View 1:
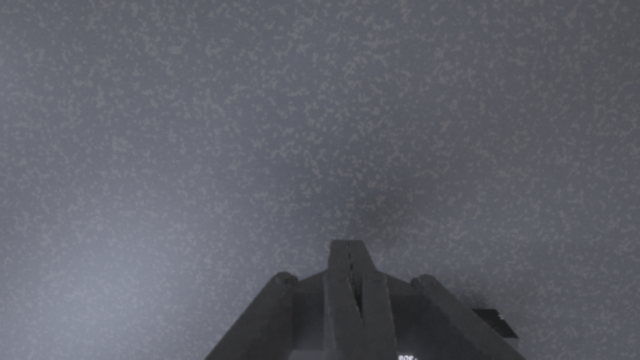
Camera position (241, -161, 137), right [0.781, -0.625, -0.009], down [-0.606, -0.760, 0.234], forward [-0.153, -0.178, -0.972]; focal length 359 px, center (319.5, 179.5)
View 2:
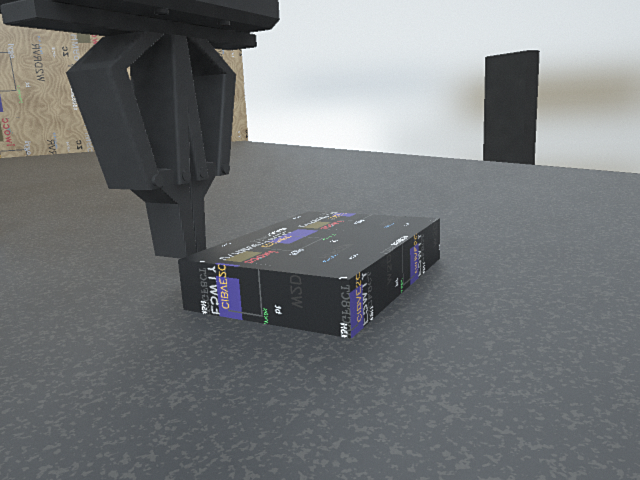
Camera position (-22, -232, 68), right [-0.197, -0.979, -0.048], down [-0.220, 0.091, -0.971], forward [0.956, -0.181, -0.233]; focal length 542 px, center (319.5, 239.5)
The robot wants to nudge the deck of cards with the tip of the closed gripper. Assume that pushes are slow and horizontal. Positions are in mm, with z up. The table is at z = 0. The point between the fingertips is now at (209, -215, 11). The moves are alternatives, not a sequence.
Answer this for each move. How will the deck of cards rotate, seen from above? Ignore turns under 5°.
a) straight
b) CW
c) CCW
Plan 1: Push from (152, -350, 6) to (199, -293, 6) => c
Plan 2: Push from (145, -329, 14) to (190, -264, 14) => a
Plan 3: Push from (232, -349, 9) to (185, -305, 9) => b
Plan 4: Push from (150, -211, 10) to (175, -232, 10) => b
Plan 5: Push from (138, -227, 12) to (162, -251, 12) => a
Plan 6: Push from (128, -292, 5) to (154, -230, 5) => b
